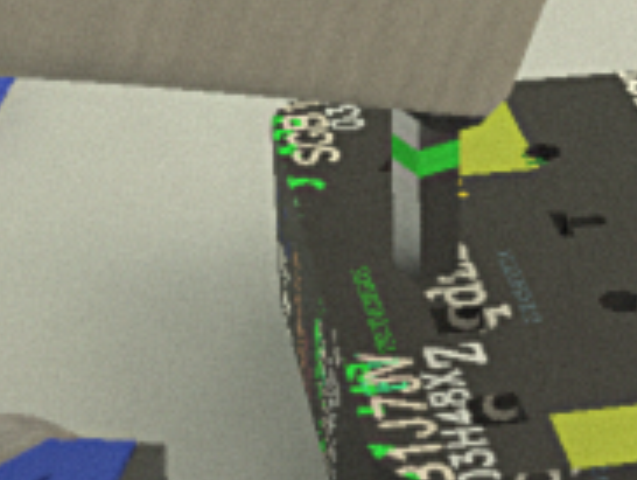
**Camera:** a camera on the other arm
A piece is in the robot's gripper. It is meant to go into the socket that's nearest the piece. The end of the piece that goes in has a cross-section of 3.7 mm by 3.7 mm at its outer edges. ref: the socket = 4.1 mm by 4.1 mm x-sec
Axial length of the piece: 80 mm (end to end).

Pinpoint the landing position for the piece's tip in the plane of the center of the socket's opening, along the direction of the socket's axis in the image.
(427, 328)
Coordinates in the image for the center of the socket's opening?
(459, 317)
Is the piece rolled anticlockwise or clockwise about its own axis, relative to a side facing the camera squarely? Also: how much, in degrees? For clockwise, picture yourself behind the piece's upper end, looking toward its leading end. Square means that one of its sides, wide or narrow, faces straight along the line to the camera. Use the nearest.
Can't tell exactly from this view: probably between 5 deg anticlockwise and 40 deg anticlockwise. A closer look or another angle would help.
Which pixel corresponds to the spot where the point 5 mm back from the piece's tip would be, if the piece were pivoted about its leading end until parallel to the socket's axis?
(426, 211)
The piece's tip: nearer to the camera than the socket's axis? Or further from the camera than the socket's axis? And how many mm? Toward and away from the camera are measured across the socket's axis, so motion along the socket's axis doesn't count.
Nearer, 1.7 mm
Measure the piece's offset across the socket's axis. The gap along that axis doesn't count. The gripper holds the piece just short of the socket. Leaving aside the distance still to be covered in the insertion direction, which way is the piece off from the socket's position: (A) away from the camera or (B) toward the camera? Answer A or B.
B
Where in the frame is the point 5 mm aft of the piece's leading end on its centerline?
(426, 211)
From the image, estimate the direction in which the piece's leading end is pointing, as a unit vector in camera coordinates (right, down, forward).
[-0.03, 0.82, 0.57]
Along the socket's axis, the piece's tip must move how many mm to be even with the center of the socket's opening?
5.4 mm
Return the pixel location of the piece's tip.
(427, 268)
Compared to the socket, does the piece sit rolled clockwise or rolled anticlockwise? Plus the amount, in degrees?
Can't tell exactly from this view: somewhere between 8 deg anticlockwise and 42 deg anticlockwise. I'd look again from closer, or from another side.
